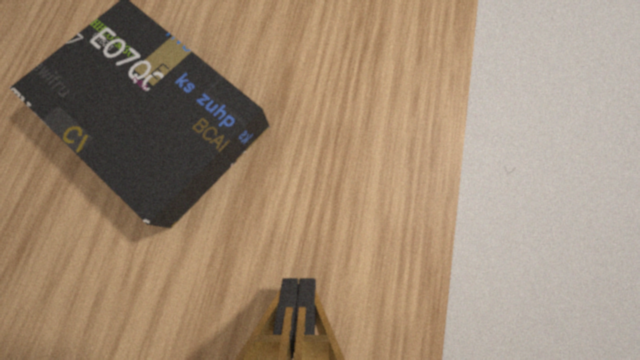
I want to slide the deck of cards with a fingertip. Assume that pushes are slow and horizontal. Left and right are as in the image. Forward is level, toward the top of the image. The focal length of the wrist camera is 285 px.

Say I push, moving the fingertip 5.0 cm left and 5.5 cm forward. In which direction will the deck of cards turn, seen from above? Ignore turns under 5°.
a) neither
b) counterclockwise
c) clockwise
a

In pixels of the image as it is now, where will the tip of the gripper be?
(177, 142)

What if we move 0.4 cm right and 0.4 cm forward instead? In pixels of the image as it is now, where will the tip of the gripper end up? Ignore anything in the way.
(310, 274)

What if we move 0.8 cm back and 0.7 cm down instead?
(300, 308)
